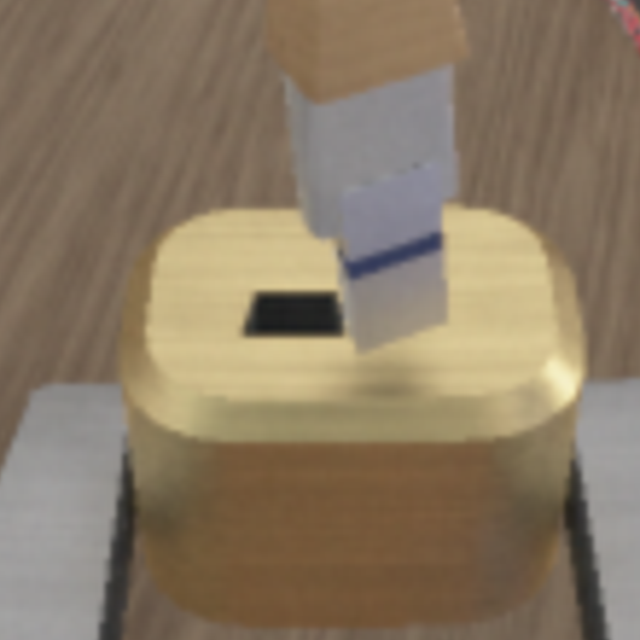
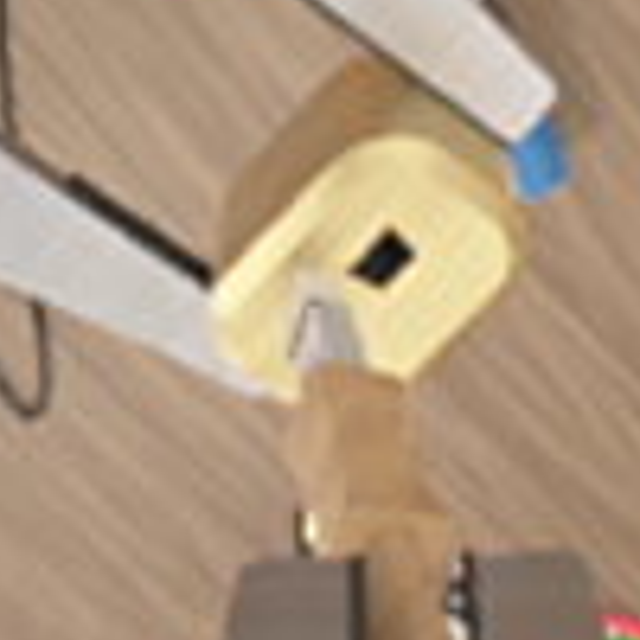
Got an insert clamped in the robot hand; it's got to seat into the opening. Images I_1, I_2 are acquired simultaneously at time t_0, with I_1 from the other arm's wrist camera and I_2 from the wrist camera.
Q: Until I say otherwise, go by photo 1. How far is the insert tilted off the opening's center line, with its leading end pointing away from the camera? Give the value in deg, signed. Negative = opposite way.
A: -4.6

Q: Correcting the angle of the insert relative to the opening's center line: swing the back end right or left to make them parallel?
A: Right

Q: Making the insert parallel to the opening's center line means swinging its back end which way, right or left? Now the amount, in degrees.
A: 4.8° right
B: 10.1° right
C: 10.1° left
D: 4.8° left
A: A

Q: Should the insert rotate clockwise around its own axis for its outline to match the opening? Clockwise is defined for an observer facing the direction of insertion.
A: Yes

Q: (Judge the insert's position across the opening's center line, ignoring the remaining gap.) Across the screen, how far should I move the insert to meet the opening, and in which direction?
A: 5.7 mm to the left

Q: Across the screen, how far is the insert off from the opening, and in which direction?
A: 5.7 mm to the right

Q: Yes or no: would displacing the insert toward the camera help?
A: No

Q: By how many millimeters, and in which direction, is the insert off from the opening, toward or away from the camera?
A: 3.6 mm toward the camera
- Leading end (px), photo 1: [390, 322]
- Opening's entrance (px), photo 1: [294, 313]
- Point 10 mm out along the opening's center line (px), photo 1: [291, 193]
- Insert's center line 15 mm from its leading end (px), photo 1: [371, 115]
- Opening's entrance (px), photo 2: [384, 261]
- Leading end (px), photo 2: [310, 298]
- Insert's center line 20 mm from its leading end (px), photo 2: [343, 420]
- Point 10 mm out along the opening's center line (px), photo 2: [390, 317]
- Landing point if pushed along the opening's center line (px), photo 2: [309, 281]
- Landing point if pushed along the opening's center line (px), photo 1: [389, 356]
